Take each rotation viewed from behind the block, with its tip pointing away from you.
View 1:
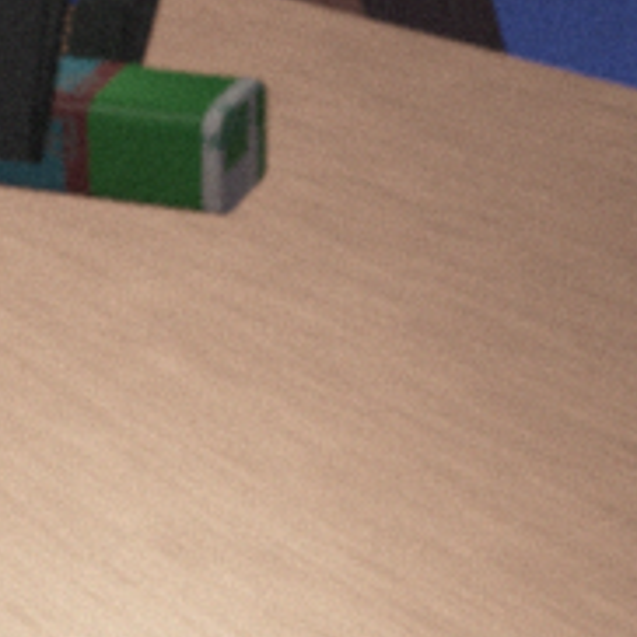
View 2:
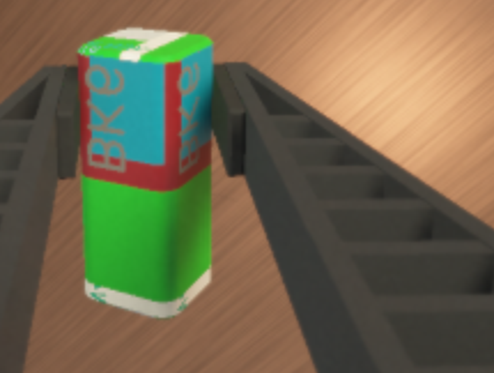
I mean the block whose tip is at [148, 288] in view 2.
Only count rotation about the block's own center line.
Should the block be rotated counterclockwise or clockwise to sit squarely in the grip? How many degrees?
30° counterclockwise
